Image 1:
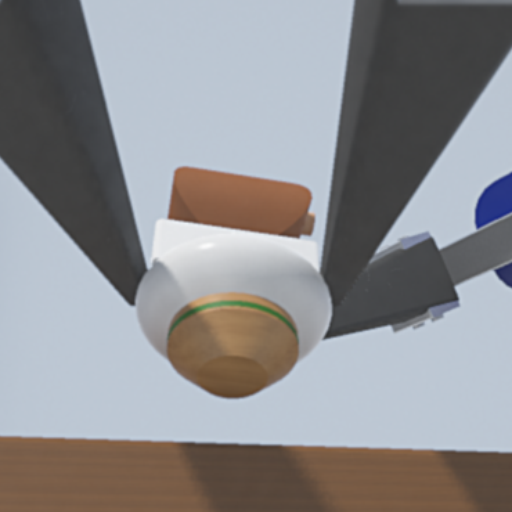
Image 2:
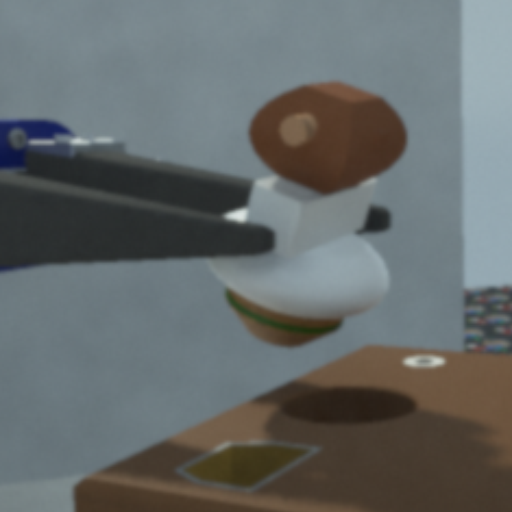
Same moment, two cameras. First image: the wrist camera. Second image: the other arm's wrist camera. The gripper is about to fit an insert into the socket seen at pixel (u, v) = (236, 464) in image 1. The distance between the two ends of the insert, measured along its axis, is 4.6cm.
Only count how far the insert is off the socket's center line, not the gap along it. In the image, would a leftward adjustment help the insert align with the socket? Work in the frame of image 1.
No
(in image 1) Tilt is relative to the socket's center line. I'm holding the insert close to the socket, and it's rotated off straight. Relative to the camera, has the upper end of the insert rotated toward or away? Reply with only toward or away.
away
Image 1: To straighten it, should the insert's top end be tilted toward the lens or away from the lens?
Toward the lens, 21 degrees.
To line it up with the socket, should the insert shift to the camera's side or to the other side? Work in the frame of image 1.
the other side
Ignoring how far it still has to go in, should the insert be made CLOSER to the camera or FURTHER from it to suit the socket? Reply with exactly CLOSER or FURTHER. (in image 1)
FURTHER
